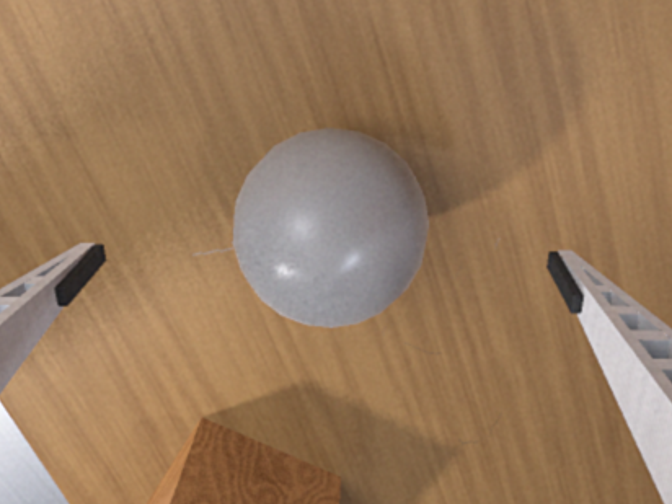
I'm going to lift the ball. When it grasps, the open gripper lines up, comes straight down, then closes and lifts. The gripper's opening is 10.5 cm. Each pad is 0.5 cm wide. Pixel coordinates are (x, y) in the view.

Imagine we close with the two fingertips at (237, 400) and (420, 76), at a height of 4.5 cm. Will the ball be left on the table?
Yes.
